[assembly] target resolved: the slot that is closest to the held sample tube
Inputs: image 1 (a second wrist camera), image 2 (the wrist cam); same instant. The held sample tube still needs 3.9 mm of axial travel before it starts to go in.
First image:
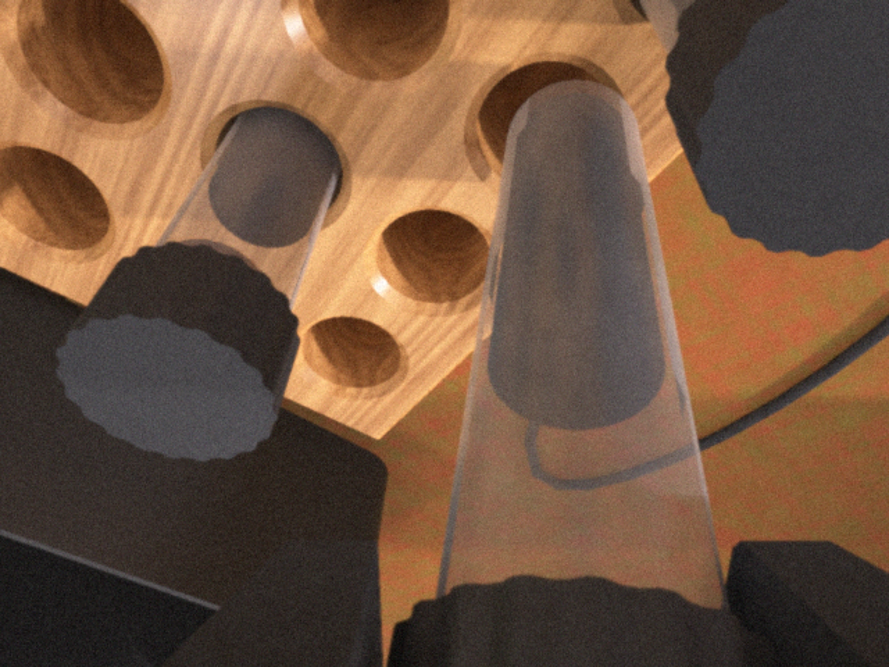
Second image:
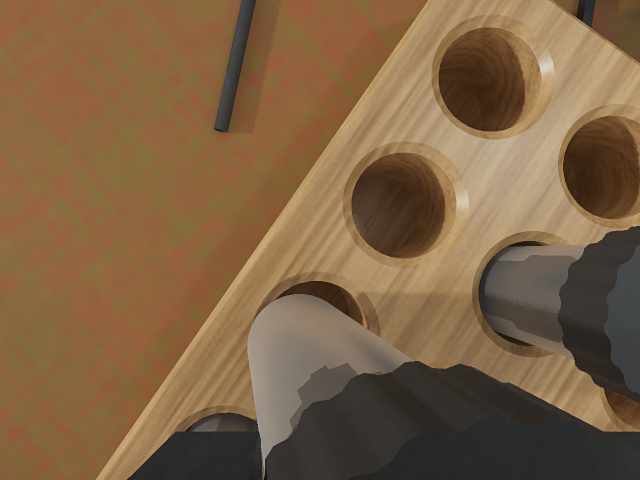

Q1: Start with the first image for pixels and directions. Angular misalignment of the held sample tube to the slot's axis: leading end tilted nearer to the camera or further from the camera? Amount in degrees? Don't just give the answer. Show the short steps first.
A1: Leading end at [571, 142]
50 mm back along its center line: [574, 391]
If it were straight, that would be at [619, 403]
The difference has a component of 16.4 px nearer to the camera
At about 7.46 px/mm, that's 16.4 / 7.46 = 2.2 mm
Its tail end leans asin(2.2 / 50) = 3° that way, so its leading end points further from the camera
=> Further, 3 degrees

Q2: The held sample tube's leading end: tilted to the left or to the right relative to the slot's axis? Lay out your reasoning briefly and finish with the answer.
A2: Leading end at [571, 142]
50 mm back along its center line: [574, 391]
If it were straight, that would be at [619, 403]
The difference has a component of 42.2 px to the left
At about 11.53 px/mm, that's 42.2 / 11.53 = 3.7 mm
Its tail end leans asin(3.7 / 50) = 4° that way, so its leading end points to the right
=> Right
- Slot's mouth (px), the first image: [545, 135]
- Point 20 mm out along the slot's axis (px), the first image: [553, 207]
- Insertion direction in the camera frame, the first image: [0.06, -0.68, 0.73]
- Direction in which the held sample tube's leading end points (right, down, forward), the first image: [0.14, -0.66, 0.74]
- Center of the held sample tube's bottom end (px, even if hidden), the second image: [298, 344]
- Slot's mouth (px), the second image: [316, 336]
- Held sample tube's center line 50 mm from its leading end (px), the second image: [350, 428]
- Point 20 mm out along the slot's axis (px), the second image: [323, 353]
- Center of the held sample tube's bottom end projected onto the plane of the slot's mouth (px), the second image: [297, 341]
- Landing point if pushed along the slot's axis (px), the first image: [569, 130]
